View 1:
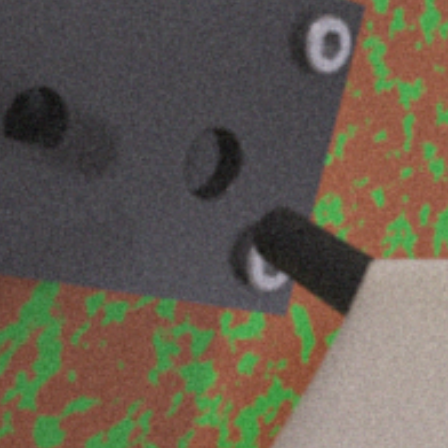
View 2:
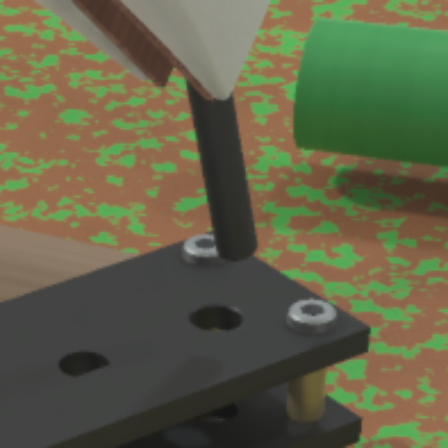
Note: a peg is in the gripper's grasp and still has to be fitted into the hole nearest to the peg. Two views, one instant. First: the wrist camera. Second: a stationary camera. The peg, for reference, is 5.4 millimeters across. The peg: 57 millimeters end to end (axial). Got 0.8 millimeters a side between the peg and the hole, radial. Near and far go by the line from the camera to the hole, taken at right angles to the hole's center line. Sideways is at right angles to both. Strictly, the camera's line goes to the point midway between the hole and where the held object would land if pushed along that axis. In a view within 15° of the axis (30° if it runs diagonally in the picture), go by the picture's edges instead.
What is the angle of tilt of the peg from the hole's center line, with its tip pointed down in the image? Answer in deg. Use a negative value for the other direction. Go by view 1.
-6
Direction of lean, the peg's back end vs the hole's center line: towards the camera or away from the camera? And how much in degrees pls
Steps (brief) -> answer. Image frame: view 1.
If it were straight, the peg would be seen about 43° from end-on
It's seen about 27° from end-on
Its back end leans 43 - 27 = 16° towards the camera, so its tip points away from the camera
So: Towards, 16 degrees
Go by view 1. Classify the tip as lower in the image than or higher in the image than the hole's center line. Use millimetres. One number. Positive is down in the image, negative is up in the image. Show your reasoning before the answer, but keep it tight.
Tip at (276, 233), hole at (214, 164)
Gap along the axis ≈ 12.5 mm
Pushed straight in, it lands at (197, 207)
Its miss has a component of 46.3 px down in the image
Scale that way ≈ 10.18 px/mm
Offset = 46.3 / 10.18 = 4.5 mm
So: 4.5
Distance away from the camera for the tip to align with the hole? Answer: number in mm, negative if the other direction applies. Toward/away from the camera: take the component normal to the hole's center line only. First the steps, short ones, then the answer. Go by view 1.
View 1: tip at (276, 233), hole at (214, 164)
View 2: tip at (237, 250), hole at (216, 317)
Let g be the gap along the axis, d the offset away from view 1's camera, and s the offset downward in view 1
s ≈ 4.6 mm
In view 1 it looks 7.7 mm out along the axis: 0.64 g + 0.77 d - 0.02 s = 7.7
In view 2 it looks 2.4 mm across the axis (right is positive): 0.82 d + 0.58 s = 2.4
Solving: g = 12.6 mm, d = -0.3 mm
So: 0.3
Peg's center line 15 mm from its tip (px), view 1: (343, 276)
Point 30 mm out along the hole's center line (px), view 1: (422, 225)
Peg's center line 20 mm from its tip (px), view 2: (217, 133)
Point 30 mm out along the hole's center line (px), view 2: (225, 115)
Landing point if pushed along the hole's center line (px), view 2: (233, 332)
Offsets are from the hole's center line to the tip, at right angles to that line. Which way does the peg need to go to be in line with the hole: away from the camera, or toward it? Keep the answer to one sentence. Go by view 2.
It needs to go away from the camera.
